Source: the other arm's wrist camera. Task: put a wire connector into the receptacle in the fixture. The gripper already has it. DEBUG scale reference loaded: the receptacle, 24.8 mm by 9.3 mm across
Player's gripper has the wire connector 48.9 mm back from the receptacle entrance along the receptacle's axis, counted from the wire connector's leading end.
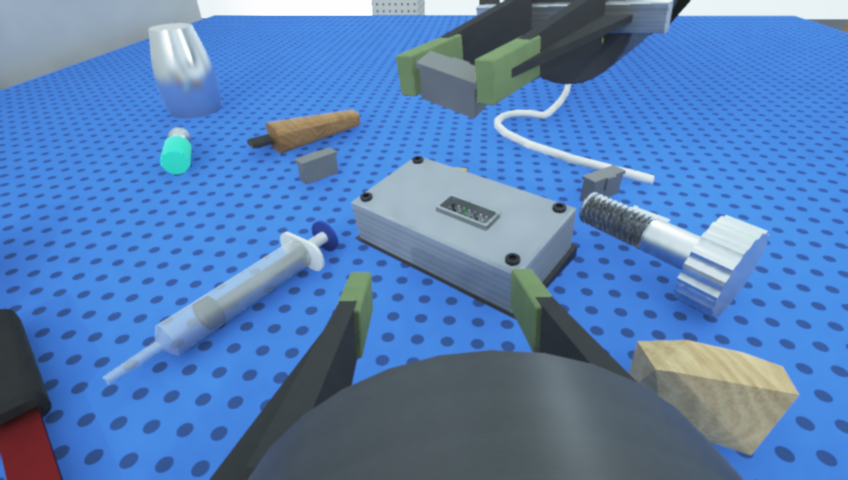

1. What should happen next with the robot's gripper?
Tilt the wire connector's back end 3° to the left and 11° away from the viewer, pivoting on its leading end. Roll it 2° clockwise, as seen from its back end. Move the wire connector 3.4 mm to the right and 1.3 mm toward the viewer. Then guide it straight in.
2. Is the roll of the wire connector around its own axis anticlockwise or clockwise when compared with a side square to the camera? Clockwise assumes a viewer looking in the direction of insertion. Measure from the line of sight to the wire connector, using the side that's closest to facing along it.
clockwise
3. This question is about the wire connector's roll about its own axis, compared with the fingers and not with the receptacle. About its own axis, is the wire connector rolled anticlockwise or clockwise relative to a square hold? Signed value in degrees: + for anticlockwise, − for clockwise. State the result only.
-1
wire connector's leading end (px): [453, 102]
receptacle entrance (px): [467, 209]
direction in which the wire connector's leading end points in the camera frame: [0.05, 0.61, 0.79]
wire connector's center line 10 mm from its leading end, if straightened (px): [451, 76]
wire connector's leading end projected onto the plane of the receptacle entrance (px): [459, 207]
